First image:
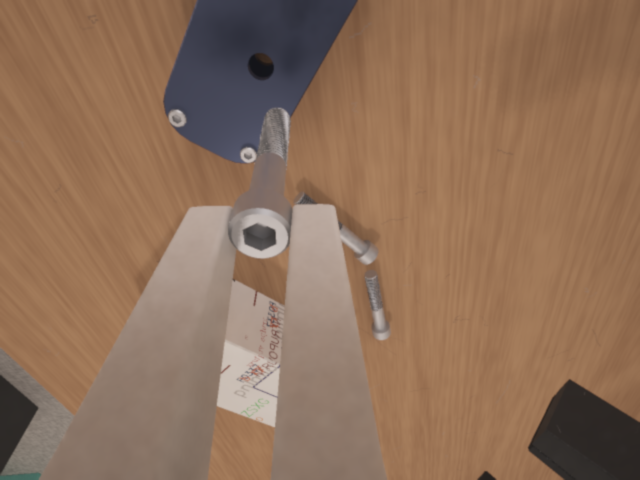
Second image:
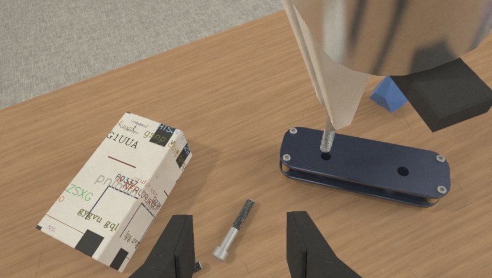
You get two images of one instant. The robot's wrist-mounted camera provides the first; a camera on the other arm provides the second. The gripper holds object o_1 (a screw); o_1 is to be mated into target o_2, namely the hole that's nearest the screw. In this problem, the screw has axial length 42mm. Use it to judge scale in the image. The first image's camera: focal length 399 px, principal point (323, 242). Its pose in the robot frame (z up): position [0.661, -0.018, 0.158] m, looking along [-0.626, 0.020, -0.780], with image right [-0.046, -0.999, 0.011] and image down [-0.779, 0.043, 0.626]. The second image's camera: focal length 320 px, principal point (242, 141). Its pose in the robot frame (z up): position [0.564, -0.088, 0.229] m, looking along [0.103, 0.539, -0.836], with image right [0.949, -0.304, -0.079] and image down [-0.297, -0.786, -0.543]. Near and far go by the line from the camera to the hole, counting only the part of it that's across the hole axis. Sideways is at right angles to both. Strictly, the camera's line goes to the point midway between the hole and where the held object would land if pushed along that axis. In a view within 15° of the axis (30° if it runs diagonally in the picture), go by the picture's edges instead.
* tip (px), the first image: (277, 119)
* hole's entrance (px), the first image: (260, 66)
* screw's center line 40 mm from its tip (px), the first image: (261, 226)
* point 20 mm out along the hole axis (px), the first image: (250, 92)
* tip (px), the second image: (325, 148)
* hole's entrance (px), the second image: (325, 155)
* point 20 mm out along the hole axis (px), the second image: (330, 138)
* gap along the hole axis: 20.9 mm
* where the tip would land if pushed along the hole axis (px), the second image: (320, 165)
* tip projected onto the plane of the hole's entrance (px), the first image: (283, 89)
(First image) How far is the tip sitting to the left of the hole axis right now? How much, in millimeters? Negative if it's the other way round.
-7.3
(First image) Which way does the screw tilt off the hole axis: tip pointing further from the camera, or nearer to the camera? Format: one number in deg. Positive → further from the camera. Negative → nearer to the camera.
0
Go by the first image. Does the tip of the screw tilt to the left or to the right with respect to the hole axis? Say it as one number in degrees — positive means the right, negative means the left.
-1
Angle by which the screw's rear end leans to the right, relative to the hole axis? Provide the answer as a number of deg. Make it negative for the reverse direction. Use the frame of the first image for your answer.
+1
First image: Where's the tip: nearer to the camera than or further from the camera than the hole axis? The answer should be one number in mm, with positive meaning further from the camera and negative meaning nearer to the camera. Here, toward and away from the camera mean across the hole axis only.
+3.4
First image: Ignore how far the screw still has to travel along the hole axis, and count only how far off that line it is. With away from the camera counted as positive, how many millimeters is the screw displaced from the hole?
3.4 mm
